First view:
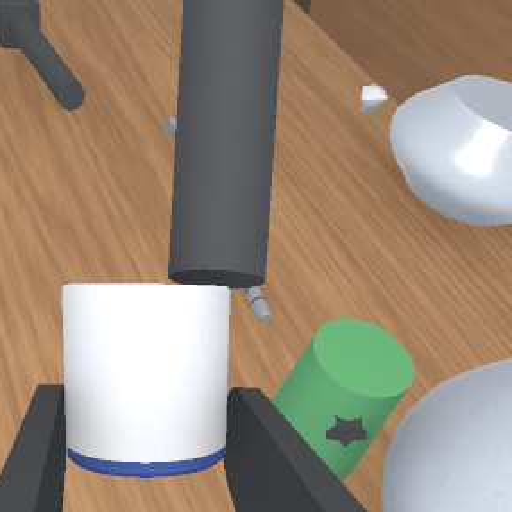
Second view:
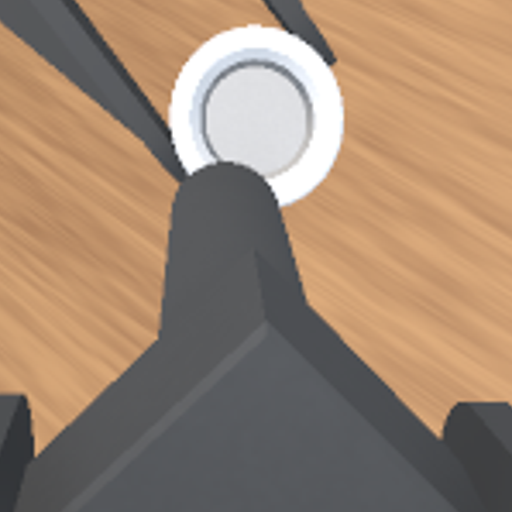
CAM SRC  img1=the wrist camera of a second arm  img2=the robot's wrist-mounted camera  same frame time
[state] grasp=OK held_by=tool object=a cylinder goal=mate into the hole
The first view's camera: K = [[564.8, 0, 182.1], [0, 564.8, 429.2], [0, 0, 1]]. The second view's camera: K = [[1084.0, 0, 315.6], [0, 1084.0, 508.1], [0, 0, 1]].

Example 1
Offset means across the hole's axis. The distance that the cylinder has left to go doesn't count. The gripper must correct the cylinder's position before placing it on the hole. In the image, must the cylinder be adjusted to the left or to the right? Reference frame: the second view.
To the right
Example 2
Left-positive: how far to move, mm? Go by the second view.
-4.6 mm
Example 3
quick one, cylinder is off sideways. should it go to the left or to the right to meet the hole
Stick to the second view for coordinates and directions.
to the right
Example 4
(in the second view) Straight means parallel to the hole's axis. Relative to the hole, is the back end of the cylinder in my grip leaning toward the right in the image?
Yes
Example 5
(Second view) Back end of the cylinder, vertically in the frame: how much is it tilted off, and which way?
8°, down
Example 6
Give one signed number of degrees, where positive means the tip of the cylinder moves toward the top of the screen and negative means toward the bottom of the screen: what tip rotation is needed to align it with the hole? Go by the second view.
-8
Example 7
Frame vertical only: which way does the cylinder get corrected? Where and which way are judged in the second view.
Toward the top
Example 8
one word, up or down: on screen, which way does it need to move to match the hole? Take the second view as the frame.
up
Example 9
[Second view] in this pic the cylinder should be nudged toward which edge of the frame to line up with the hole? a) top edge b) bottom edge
a
